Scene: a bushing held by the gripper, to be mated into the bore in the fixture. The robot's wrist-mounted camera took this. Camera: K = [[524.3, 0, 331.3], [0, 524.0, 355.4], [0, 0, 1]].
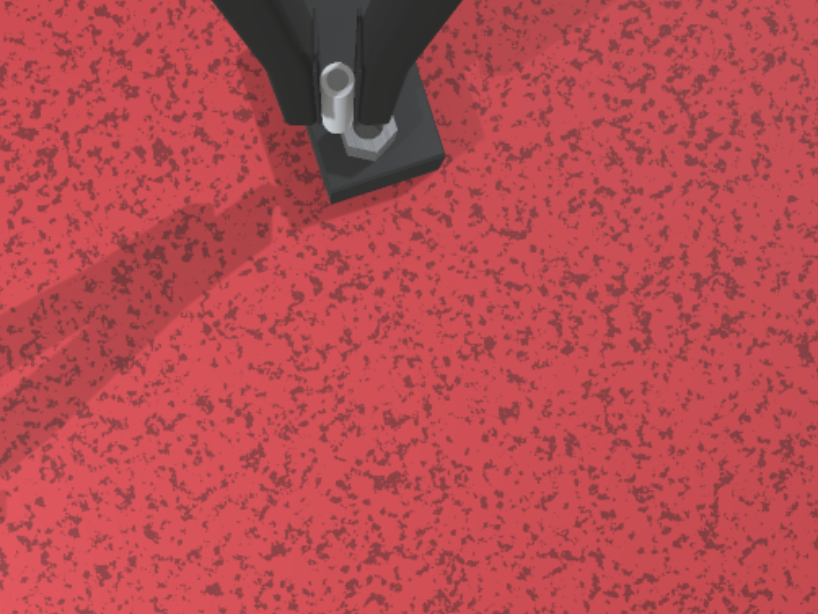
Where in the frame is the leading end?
[337, 118]
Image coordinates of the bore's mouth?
[368, 123]
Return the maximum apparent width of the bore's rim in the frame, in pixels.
32 px
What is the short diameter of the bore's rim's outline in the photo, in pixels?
31 px
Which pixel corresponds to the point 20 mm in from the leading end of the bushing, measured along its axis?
[337, 86]
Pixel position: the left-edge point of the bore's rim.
[352, 122]
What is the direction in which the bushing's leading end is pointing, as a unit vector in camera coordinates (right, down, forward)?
[0.01, 0.00, 1.00]
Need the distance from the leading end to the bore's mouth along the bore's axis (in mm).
2.0 mm
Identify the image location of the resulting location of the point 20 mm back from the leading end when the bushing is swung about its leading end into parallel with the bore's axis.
[337, 86]
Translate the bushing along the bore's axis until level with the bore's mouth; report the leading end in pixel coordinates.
[337, 121]
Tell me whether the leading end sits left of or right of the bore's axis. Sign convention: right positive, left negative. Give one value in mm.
-9.9
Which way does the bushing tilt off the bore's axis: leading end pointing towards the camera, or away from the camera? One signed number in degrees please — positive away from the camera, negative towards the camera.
0
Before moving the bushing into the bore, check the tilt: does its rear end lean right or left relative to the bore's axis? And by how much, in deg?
0°
